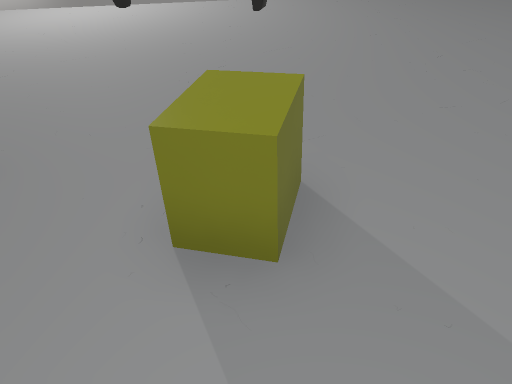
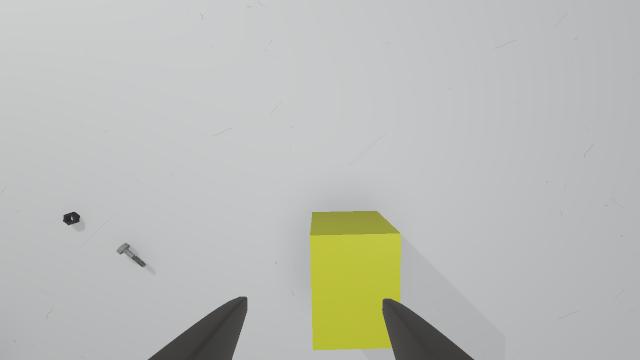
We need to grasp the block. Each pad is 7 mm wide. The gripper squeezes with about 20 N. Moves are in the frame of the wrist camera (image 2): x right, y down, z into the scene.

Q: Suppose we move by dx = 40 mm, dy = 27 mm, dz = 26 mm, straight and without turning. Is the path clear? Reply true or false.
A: true
